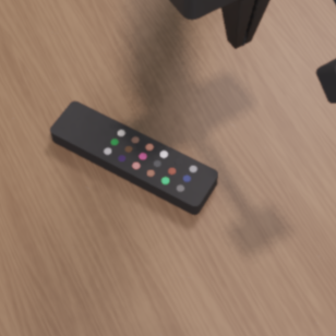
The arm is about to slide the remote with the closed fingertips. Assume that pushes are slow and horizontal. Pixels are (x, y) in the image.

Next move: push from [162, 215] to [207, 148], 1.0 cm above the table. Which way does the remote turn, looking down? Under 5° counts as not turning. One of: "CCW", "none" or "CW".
CCW
